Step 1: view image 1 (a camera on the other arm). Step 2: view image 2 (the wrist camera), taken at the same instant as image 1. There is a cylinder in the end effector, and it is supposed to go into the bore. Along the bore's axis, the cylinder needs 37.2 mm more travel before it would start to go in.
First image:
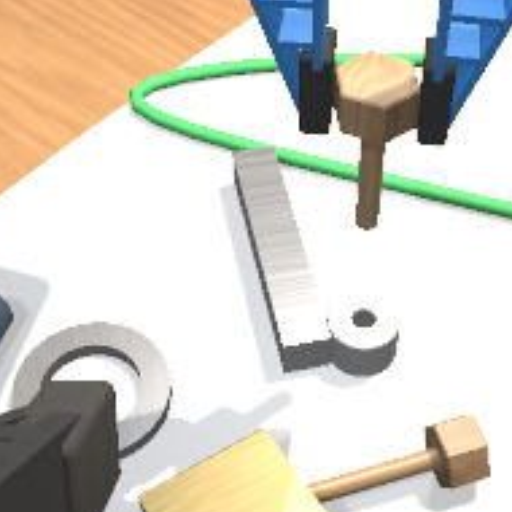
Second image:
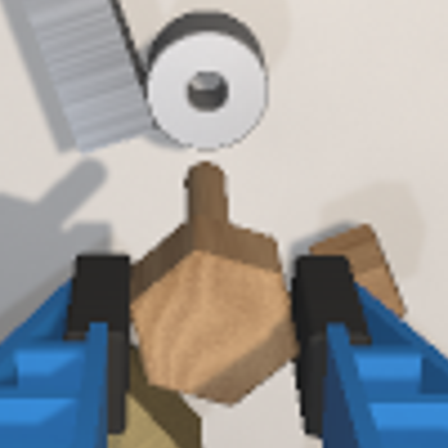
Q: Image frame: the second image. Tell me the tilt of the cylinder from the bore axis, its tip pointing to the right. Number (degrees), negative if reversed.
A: 0
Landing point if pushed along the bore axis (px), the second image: x=200, y=93

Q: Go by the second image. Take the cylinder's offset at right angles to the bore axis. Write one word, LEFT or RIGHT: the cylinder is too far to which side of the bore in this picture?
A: LEFT
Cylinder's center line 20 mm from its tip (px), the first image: x=371, y=162
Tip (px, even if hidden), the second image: x=205, y=179
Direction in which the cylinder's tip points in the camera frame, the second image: [0.00, -0.38, 0.92]
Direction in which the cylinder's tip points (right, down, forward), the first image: [-0.02, 0.52, 0.85]
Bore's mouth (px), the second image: x=207, y=92
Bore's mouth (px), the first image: x=363, y=318
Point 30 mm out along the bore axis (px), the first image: x=370, y=243
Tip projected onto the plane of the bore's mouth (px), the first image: x=359, y=318
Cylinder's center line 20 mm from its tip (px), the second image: x=208, y=239
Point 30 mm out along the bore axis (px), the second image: x=212, y=158
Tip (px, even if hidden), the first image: x=366, y=223
